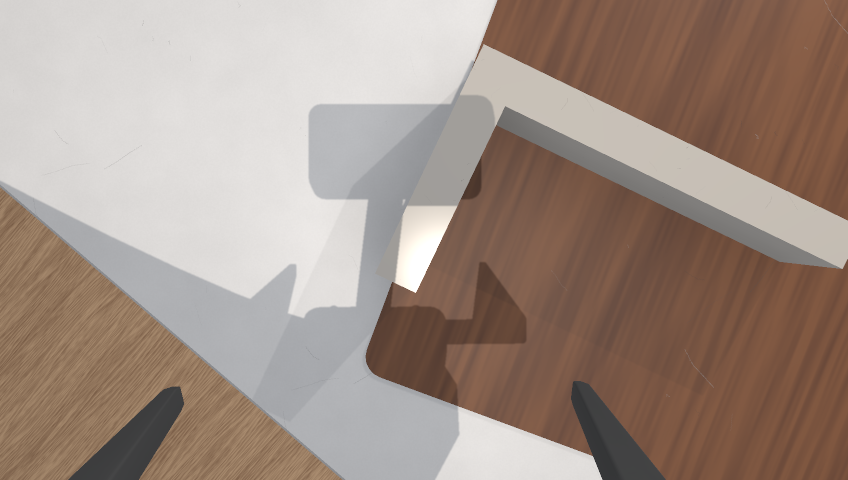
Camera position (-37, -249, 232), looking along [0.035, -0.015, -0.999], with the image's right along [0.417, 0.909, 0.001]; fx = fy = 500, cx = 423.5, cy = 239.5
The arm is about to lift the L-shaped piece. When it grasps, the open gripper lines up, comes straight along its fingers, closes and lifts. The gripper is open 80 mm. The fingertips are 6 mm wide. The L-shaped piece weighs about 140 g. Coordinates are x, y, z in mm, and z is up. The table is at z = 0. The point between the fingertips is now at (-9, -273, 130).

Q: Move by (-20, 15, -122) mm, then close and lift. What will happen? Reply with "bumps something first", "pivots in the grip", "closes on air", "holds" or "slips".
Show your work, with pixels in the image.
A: Open fingertips: (324, 245) and (503, 243)
Their height above the table: 8 mm
Way in: clear.
The fingers overlap it by 29 mm from their tips.
Width at the pads: 25 mm
Once gripped, the pads press on it about 10° from head-on.
Weight: about 140 g
Center of mass: (577, 172)
That's more twist than the pads can resist.
Answer: pivots in the grip
